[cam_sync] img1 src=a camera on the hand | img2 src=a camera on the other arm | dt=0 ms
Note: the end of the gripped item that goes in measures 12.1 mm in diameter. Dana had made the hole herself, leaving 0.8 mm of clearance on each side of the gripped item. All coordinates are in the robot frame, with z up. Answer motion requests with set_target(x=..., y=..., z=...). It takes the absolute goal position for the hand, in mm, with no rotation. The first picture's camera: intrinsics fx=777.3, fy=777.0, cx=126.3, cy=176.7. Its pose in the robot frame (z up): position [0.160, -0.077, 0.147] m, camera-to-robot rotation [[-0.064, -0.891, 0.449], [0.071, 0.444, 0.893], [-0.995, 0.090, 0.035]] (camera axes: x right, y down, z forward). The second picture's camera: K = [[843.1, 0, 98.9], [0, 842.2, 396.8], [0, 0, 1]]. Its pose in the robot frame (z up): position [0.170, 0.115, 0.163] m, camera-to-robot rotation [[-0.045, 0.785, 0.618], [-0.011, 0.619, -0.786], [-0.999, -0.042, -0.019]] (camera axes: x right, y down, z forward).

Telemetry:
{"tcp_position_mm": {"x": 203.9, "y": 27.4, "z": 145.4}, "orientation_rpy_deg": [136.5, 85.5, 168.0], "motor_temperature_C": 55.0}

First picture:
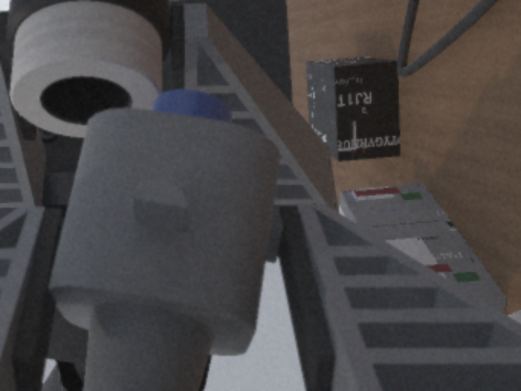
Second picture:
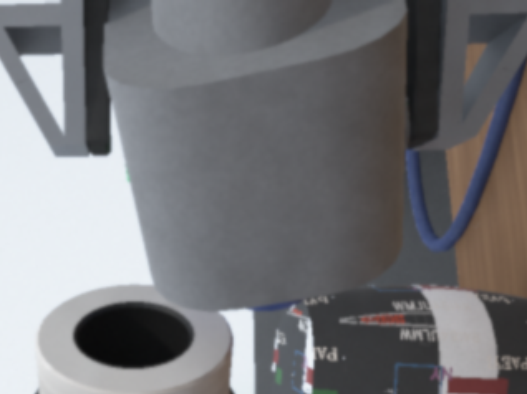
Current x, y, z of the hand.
{"x": 203.9, "y": 27.4, "z": 145.4}
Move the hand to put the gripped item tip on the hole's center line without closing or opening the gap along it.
set_target(x=205.2, y=31.7, z=162.3)
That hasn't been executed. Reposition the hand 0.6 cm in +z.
set_target(x=203.9, y=27.4, z=151.4)
